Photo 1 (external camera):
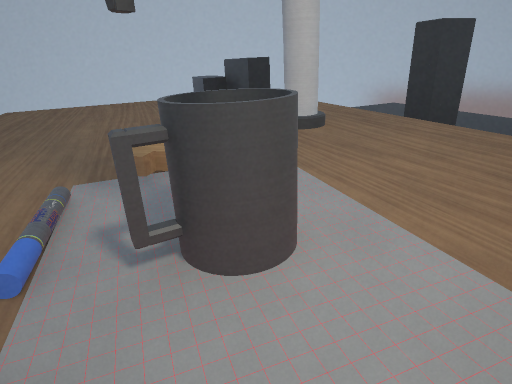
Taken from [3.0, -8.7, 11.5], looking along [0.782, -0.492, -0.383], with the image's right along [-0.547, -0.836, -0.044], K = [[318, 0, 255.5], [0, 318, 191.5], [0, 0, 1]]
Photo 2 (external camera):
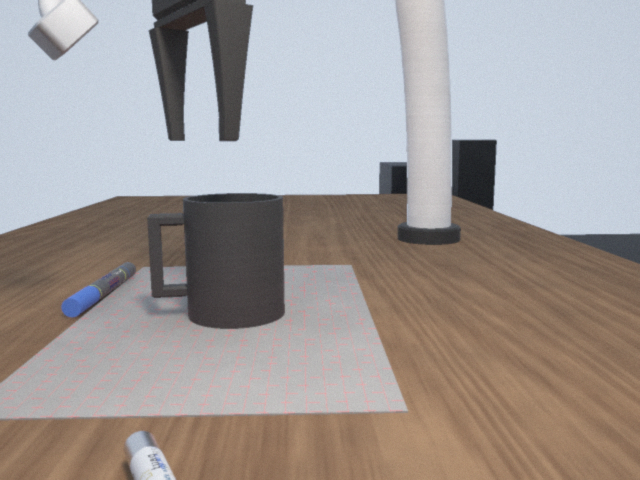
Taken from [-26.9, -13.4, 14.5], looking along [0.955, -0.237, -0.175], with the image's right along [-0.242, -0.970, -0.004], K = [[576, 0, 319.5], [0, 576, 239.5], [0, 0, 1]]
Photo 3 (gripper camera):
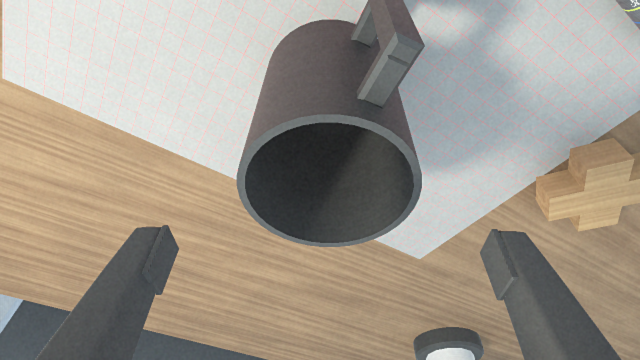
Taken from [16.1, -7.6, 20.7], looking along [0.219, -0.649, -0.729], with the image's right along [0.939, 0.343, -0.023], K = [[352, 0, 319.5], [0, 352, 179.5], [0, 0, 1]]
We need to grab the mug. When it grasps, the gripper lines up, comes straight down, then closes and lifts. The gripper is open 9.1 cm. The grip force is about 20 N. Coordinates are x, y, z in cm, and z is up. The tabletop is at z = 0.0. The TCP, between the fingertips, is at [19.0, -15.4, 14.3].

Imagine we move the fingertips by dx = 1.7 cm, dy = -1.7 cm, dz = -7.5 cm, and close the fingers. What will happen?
A finger hits the mug on the way in.

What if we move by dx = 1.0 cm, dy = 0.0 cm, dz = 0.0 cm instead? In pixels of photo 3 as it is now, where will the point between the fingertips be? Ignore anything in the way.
[359, 246]

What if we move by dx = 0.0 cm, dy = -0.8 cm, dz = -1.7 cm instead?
[320, 211]

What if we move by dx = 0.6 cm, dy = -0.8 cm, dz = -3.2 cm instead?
[336, 185]

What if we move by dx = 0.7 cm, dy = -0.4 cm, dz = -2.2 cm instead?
[341, 199]
